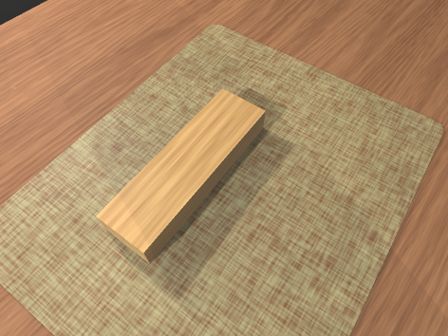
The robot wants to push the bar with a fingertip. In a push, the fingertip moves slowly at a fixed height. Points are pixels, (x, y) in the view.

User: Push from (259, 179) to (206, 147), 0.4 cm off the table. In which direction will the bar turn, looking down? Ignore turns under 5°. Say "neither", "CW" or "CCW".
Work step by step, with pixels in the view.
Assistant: In the view, it goes mostly left.
The center of mass is at (190, 166). Projected to the push's height, it's at (190, 171).
The push's line passes above the center of mass.
Pushing left, above the center of mass, turns it counterclockwise.
Answer: CCW
